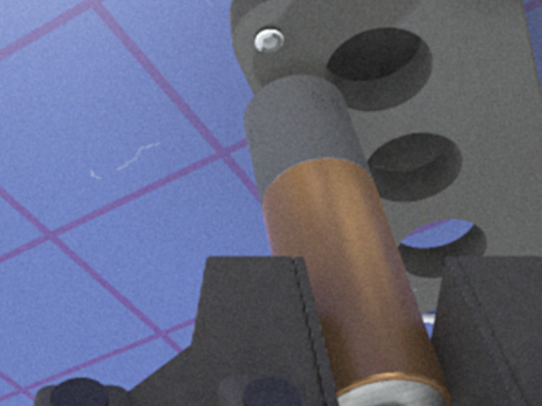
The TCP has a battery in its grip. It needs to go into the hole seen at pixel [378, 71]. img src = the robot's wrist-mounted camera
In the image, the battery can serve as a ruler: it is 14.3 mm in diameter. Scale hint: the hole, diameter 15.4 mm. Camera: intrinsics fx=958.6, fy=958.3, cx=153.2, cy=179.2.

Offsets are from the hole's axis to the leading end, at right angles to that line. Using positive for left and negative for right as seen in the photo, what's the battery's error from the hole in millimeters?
+12.7 mm
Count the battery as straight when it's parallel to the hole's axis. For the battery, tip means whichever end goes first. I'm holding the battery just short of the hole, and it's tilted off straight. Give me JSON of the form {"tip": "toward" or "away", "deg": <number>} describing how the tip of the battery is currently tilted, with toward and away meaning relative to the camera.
{"tip": "away", "deg": 2.4}
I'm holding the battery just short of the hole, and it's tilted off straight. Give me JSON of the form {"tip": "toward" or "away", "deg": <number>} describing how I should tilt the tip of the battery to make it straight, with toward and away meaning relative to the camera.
{"tip": "toward", "deg": 2.4}
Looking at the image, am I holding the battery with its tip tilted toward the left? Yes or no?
Yes
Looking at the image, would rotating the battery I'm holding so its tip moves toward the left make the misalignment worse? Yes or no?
Yes
